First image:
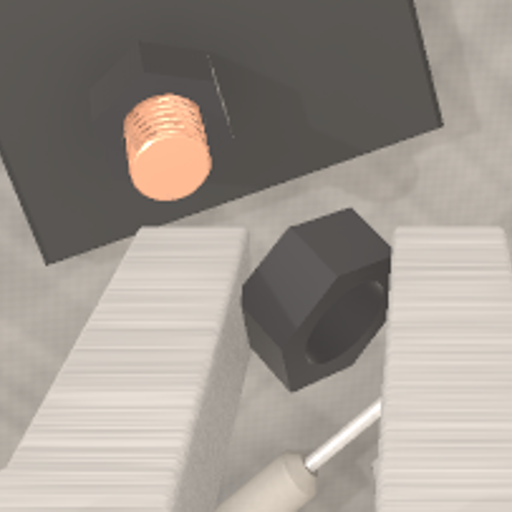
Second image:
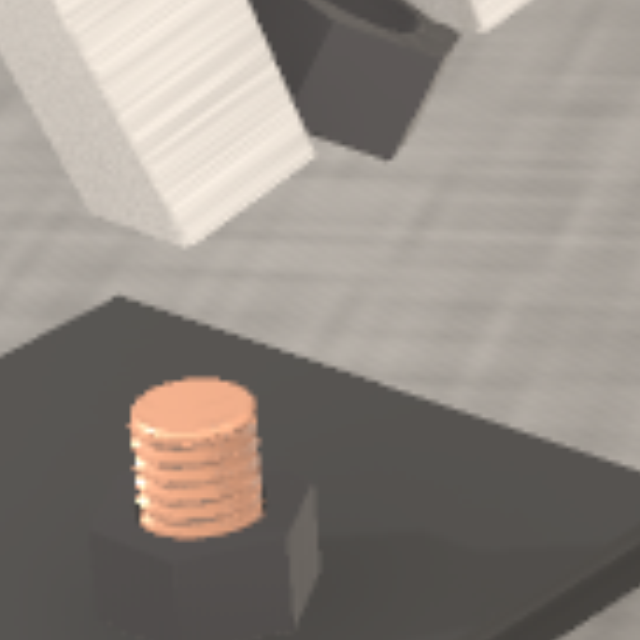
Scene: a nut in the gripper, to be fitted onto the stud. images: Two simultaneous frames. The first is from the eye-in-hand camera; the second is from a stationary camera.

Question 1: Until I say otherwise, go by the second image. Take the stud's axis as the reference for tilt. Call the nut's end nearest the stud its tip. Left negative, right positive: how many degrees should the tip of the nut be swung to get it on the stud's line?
30°

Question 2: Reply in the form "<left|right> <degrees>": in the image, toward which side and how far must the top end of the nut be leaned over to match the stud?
left 30

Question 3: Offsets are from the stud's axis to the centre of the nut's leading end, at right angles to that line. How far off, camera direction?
4 mm too far from the camera.

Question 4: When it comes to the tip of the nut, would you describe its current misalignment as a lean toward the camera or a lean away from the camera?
Toward

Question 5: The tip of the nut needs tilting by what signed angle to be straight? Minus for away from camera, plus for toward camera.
-4°

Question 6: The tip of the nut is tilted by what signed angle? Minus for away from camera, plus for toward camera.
+4°

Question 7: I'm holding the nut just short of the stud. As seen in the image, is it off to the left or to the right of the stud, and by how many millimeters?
To the right, 8 mm

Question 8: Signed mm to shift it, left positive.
8 mm

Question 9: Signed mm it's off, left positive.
-8 mm
